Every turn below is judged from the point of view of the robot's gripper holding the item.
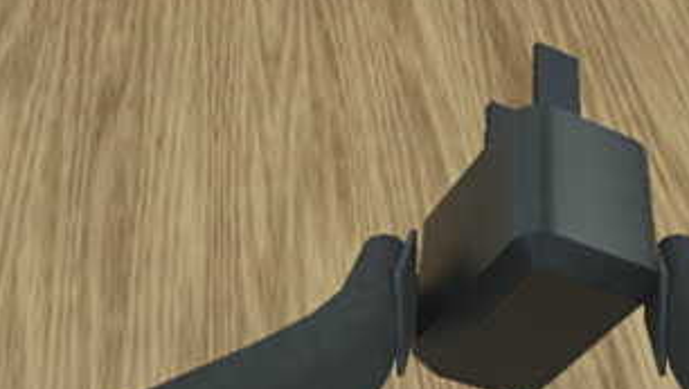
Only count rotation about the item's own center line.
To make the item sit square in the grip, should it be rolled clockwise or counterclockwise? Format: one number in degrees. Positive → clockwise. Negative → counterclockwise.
-31
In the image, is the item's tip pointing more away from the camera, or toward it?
Away
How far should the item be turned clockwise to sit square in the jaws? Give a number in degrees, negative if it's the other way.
-31
